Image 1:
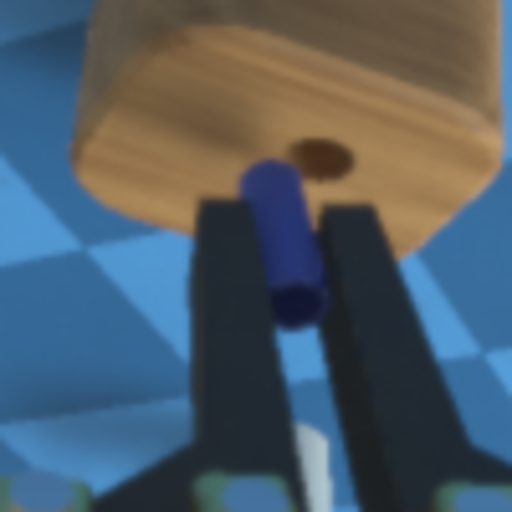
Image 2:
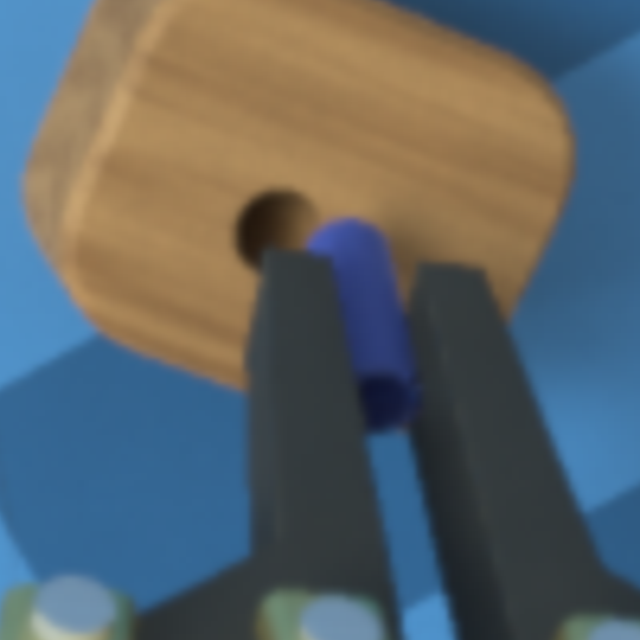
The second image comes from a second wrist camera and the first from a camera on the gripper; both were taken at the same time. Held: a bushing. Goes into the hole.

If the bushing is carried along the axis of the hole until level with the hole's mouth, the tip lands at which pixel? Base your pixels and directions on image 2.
[331, 239]
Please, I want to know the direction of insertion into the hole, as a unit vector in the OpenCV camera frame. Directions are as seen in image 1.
[0.17, -0.81, 0.56]
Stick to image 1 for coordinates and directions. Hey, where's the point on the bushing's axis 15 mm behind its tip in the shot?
[288, 278]
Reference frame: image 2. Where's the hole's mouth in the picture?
[277, 232]
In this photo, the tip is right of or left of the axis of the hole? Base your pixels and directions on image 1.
left
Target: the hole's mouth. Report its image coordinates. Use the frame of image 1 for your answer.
[317, 160]
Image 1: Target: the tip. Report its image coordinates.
[269, 186]
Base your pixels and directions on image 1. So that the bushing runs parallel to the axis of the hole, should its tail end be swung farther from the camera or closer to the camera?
farther
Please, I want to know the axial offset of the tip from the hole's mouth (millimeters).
4.1 mm
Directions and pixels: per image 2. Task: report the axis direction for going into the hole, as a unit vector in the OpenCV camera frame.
[-0.11, -0.25, 0.96]
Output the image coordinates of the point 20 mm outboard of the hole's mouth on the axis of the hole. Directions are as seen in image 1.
[307, 332]
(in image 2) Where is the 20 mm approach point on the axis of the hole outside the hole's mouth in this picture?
[352, 299]
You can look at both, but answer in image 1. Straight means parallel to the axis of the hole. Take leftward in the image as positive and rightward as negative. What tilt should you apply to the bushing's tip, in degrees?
-9°
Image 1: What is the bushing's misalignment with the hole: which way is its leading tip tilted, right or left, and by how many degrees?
Left, 9 degrees
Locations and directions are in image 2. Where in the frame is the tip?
[347, 251]
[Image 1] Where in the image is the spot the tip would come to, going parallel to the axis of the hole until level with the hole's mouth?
[271, 152]
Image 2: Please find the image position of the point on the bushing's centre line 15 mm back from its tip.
[371, 367]
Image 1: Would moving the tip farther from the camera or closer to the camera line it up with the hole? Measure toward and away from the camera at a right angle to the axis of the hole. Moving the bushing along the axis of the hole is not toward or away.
farther
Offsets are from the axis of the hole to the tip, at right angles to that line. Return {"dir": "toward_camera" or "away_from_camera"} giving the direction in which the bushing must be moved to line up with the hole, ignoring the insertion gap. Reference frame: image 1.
{"dir": "away_from_camera"}
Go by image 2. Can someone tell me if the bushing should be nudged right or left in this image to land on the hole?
It should be nudged left.
